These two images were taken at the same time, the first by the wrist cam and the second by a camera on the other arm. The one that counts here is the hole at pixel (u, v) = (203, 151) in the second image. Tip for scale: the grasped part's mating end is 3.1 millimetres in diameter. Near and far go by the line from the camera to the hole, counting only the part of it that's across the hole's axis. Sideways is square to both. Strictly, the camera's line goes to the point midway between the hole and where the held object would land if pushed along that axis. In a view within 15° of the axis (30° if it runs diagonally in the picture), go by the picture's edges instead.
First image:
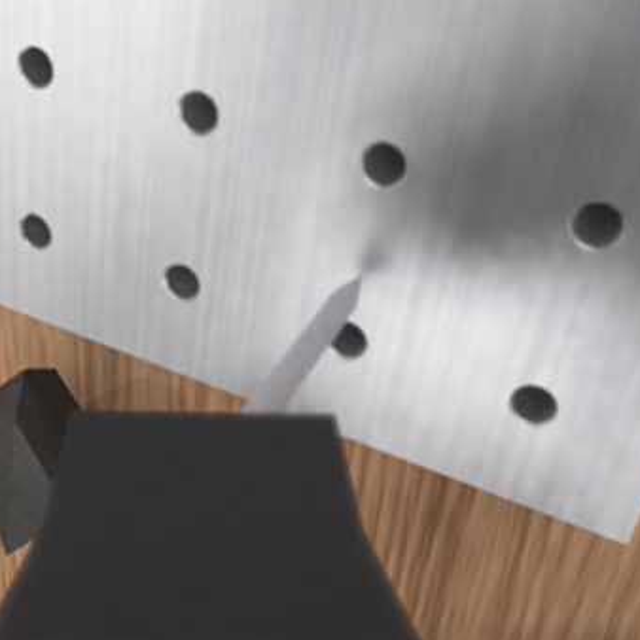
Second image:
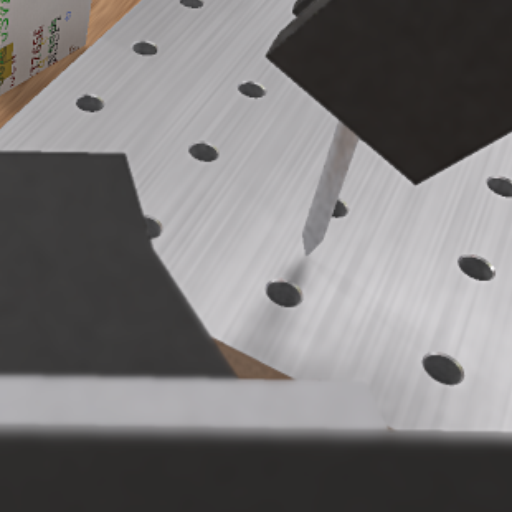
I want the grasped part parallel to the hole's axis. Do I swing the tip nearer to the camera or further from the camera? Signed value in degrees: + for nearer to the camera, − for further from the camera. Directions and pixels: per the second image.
8
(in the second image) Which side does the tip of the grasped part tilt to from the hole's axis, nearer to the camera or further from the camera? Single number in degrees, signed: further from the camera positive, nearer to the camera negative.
8
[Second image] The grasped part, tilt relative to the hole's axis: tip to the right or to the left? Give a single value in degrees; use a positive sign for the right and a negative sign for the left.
3
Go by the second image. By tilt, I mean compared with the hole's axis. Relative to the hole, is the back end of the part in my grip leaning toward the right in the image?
No
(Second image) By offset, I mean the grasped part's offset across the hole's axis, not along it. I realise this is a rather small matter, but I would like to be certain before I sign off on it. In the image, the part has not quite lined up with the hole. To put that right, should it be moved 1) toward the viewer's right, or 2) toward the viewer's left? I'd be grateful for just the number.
2
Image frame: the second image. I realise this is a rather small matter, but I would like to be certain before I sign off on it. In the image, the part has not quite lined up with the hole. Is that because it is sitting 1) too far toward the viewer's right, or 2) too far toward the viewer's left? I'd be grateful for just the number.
1
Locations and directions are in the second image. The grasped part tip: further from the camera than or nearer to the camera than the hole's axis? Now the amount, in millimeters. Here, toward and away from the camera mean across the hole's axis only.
nearer, 17.4 mm
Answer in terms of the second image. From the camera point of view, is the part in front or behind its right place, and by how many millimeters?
In front, 17.4 mm
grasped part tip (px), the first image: (360, 278)
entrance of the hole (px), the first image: (197, 113)
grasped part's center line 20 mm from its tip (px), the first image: (285, 378)
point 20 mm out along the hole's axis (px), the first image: (105, 168)
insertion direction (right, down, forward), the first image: [0.45, -0.46, 0.77]
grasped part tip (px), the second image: (306, 254)
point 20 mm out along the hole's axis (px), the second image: (228, 55)
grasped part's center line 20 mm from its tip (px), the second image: (336, 165)
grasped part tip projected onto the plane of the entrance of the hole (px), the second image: (305, 256)
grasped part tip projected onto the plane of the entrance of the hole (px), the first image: (361, 276)
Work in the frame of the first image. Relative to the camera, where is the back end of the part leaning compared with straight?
Away from the camera
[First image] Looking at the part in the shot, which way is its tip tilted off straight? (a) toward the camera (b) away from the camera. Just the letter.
a
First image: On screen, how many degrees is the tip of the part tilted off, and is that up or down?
4°, up
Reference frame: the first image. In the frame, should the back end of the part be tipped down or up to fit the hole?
up
